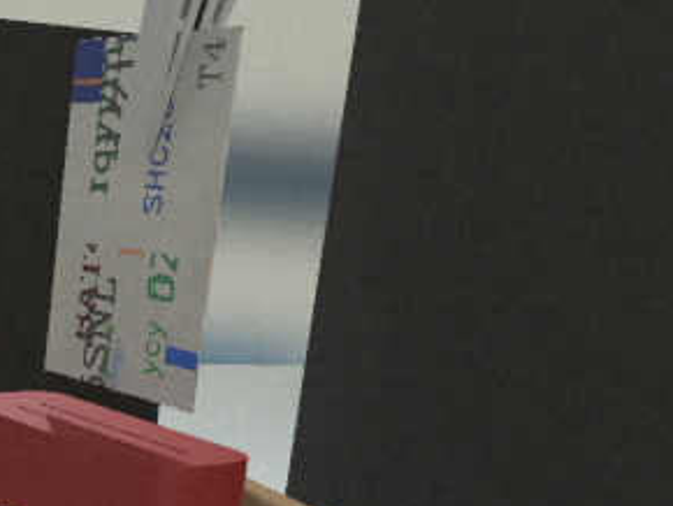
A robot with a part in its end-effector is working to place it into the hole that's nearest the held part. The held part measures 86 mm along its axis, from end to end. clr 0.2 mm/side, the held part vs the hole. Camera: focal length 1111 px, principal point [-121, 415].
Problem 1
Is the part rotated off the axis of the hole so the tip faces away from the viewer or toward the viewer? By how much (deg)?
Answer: 0 degrees
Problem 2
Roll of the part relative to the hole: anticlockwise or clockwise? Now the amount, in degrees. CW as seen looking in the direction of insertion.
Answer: 0 degrees
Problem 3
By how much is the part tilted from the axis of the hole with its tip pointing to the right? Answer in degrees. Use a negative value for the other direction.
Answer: 0
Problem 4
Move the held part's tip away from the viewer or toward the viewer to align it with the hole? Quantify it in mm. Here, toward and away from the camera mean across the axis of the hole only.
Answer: Can't tell exactly from this view: probably between 2.0 mm toward and 10.0 mm away. A closer look or another angle would help.
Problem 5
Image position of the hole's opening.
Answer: [108, 426]
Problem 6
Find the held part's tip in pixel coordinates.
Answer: [112, 389]
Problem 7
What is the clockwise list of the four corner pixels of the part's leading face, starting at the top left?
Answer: [47, 370], [50, 370], [188, 411], [185, 411]
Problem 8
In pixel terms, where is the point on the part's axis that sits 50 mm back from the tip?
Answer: [135, 188]
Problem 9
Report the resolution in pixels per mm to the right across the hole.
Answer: 4.0
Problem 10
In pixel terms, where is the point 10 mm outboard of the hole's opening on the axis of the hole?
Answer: [112, 388]
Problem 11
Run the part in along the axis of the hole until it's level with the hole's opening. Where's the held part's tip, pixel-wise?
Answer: [108, 426]
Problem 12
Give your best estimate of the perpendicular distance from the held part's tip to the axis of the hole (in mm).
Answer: 0.0 mm
